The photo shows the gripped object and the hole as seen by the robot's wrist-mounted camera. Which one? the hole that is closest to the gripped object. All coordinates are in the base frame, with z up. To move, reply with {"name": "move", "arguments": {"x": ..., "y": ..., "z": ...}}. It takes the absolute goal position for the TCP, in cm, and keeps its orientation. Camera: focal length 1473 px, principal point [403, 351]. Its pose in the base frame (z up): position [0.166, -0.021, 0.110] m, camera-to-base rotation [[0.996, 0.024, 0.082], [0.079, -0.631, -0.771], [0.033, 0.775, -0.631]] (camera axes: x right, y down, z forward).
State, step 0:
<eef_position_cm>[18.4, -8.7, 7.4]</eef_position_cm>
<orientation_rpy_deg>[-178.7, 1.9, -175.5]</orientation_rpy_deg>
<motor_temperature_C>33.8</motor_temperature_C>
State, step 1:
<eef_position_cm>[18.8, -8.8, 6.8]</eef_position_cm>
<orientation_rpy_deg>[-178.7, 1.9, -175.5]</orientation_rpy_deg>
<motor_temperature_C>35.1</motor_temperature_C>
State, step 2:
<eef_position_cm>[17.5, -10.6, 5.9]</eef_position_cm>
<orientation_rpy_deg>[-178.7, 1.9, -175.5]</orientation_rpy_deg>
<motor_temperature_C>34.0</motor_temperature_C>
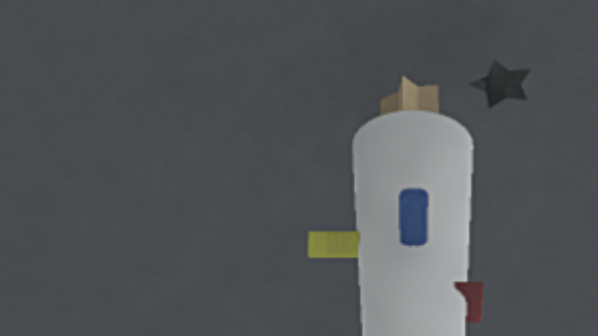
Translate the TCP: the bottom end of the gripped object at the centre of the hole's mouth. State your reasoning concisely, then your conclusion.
Now at [17.5, -10.6, 5.9]
Move by [0.8, -0.1, -0.4]
x: 17.5 + 0.8 = 18.3
y: -10.6 - 0.1 = -10.7
z: 5.9 - 0.4 = 5.5
Final answer: {"name": "move", "arguments": {"x": 18.3, "y": -10.7, "z": 5.5}}
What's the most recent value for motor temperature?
34.0 C
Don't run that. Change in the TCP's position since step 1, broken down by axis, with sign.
[-1.3, -1.8, -0.9]
